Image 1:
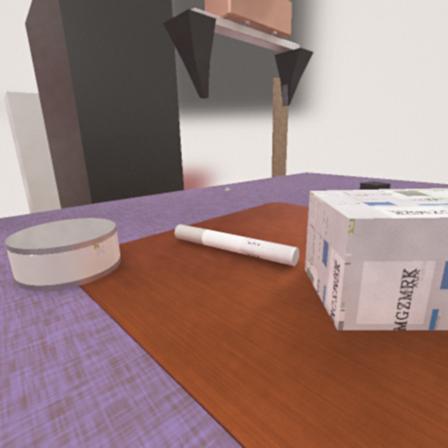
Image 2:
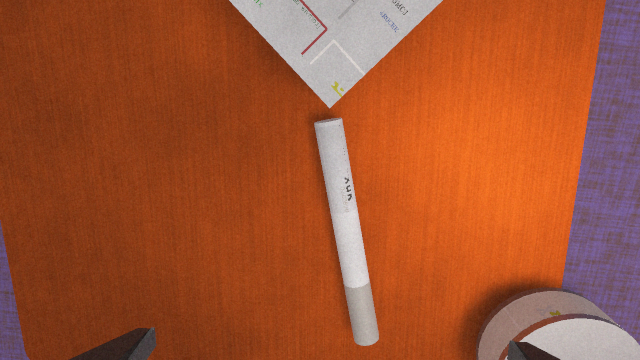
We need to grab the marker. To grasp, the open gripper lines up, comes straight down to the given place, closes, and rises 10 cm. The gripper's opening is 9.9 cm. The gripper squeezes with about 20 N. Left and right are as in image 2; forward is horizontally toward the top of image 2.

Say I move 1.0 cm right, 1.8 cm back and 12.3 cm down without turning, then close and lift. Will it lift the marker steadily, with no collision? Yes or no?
No

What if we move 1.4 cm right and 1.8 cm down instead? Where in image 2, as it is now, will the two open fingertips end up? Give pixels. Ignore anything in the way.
(221, 303) and (529, 314)

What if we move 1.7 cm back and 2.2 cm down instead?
(186, 341) and (476, 352)

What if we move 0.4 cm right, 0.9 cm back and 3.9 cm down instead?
(210, 294) and (473, 303)
